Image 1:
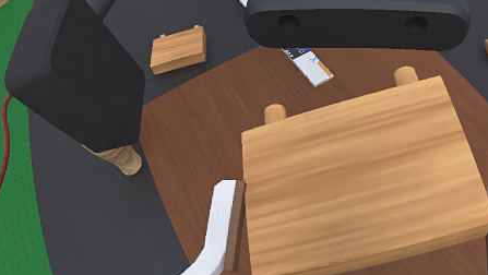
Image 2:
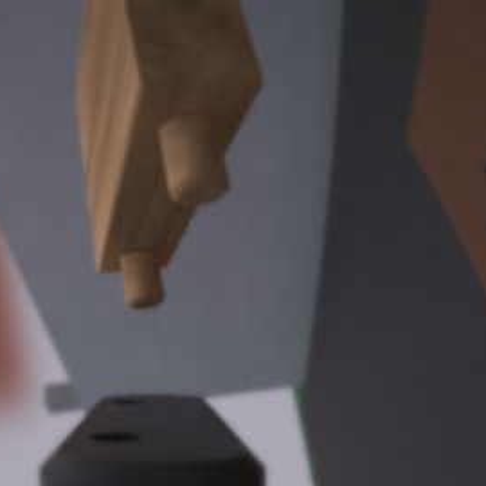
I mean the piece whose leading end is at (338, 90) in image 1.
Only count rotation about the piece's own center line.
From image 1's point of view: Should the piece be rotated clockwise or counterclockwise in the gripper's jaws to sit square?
clockwise

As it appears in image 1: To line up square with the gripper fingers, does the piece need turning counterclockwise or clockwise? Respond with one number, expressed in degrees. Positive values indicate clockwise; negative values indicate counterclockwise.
11

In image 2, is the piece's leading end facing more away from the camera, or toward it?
toward
